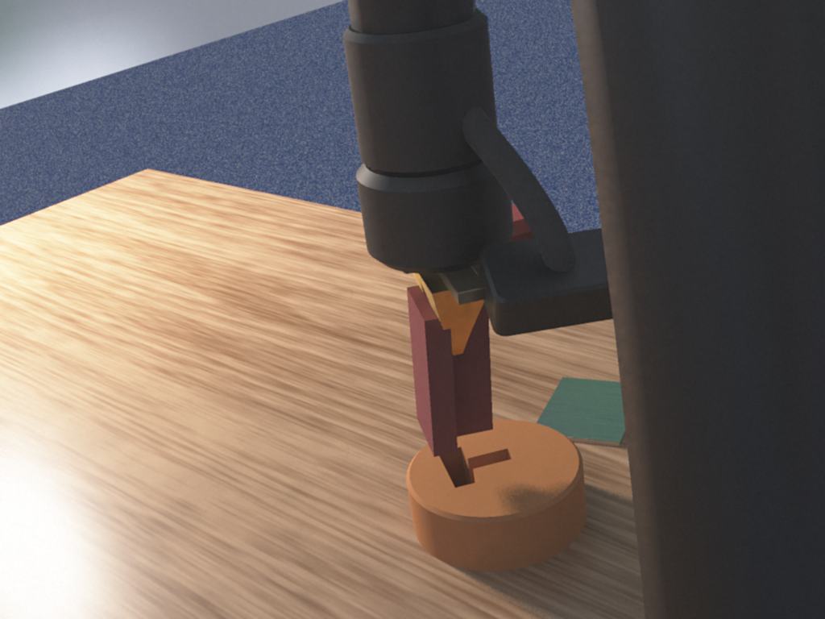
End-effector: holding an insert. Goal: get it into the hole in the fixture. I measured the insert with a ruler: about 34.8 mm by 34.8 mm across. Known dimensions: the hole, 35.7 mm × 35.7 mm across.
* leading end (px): (457, 430)
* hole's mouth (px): (478, 461)
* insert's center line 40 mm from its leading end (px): (454, 365)
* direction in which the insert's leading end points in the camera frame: [0.07, 0.87, 0.49]
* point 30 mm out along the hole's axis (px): (472, 412)
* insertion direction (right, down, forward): [0.14, 0.89, 0.43]
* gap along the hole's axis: 22.1 mm
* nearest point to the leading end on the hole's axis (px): (473, 425)
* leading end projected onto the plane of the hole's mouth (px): (462, 466)

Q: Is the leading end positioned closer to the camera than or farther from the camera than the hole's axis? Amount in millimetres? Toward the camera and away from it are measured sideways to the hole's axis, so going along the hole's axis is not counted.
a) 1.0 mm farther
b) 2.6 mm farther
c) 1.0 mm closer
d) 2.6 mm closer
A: d

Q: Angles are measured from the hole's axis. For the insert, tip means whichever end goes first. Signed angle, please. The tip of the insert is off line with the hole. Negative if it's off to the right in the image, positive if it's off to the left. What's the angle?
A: 4°

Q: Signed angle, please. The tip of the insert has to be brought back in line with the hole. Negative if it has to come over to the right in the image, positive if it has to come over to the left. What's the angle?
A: -4°

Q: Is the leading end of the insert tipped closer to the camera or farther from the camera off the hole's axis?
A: farther

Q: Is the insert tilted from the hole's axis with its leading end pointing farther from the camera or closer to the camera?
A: farther
